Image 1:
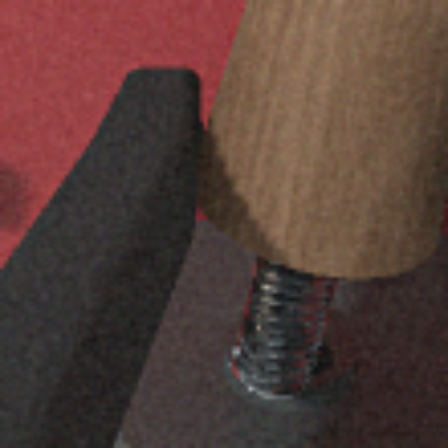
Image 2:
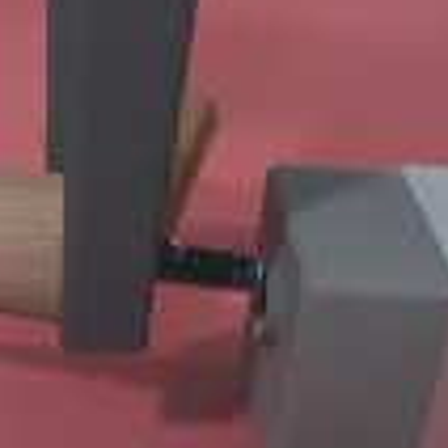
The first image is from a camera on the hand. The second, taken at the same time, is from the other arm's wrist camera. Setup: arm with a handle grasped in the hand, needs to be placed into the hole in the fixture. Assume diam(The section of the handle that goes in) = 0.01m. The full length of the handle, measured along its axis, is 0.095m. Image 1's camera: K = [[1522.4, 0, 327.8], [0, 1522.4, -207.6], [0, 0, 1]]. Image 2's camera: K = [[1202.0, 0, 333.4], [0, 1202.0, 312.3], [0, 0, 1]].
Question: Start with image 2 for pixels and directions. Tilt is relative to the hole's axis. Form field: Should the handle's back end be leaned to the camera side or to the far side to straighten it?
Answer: The back end should be leaned 8° to the camera side.
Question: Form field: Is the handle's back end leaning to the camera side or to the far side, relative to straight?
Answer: The back end leans 8° to the far side.
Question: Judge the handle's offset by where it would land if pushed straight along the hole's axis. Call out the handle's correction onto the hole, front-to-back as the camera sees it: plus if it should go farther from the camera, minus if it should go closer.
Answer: +6 mm
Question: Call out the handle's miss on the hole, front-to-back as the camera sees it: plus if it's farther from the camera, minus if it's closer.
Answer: -6 mm
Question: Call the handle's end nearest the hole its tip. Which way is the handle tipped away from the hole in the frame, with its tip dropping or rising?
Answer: dropping
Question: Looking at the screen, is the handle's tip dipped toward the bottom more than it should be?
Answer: Yes
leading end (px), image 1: (270, 373)
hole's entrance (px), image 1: (291, 346)
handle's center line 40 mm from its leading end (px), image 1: (347, 76)
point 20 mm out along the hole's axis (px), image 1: (300, 202)
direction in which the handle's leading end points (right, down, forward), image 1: [-0.23, 0.94, 0.26]
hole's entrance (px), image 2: (259, 300)
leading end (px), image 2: (261, 276)
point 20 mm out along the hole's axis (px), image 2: (154, 296)
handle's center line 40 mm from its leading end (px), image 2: (45, 247)
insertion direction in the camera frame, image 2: [0.97, 0.04, 0.24]
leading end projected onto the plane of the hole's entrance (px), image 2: (265, 276)
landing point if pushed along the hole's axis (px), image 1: (269, 380)
